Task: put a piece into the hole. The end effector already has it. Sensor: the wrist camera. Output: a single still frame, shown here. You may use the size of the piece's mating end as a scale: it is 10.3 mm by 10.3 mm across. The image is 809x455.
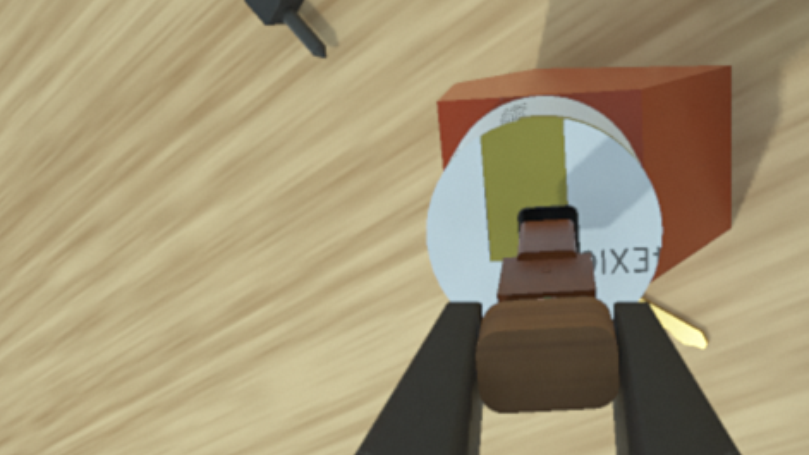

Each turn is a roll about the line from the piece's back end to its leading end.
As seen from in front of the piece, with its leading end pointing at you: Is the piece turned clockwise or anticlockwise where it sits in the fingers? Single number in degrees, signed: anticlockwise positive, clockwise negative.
-3
